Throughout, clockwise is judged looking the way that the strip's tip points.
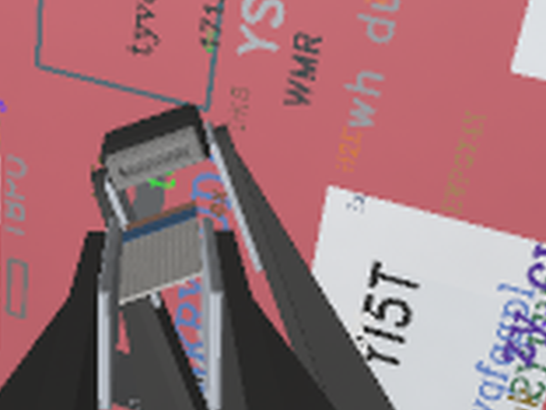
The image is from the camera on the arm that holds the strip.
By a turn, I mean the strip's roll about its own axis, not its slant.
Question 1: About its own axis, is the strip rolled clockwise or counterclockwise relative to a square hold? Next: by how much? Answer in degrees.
20° counterclockwise
